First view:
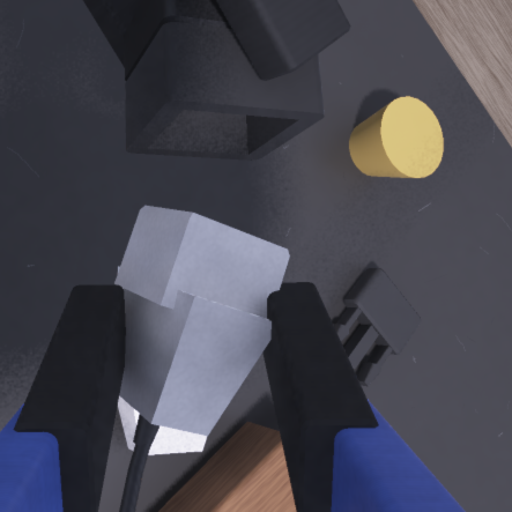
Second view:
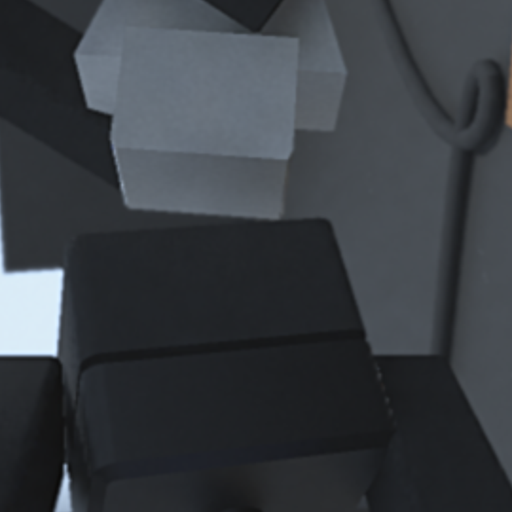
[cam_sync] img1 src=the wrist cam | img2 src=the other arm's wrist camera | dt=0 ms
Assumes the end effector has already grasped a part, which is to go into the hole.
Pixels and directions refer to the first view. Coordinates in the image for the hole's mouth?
(219, 134)
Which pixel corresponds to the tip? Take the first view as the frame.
(213, 226)
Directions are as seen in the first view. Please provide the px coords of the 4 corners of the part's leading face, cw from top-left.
(145, 205), (193, 212), (287, 249), (230, 237)
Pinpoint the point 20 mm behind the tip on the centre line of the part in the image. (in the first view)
(176, 339)
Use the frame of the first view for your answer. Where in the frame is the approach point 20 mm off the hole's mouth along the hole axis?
(225, 250)
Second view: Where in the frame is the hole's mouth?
(187, 300)
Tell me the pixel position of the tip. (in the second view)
(202, 185)
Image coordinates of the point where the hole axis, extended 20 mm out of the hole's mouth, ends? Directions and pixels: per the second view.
(157, 156)
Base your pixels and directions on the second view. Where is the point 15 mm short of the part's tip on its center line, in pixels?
(212, 71)
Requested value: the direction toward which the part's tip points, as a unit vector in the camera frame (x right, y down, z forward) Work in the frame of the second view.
[-0.08, 0.91, -0.41]
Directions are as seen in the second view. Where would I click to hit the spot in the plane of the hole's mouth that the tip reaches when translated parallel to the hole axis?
(227, 296)
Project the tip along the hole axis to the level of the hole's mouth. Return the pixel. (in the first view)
(209, 142)
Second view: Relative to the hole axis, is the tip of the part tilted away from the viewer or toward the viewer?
away
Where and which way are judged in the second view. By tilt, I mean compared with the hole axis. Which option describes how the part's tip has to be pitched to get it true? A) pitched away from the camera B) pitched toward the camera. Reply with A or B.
B
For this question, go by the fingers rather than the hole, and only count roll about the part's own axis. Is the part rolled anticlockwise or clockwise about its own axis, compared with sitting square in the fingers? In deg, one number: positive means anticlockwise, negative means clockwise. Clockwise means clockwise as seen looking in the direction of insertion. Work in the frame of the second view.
-29
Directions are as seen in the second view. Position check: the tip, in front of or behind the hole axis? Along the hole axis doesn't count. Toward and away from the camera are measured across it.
behind
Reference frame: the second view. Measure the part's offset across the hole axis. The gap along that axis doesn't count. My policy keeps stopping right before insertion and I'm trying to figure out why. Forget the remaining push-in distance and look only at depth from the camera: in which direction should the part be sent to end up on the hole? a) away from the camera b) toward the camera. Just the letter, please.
b
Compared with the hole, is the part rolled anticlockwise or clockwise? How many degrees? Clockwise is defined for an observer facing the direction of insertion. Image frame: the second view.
10° clockwise
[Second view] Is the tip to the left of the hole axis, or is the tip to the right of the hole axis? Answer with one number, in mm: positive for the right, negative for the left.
4.3
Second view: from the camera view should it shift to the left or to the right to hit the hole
to the left
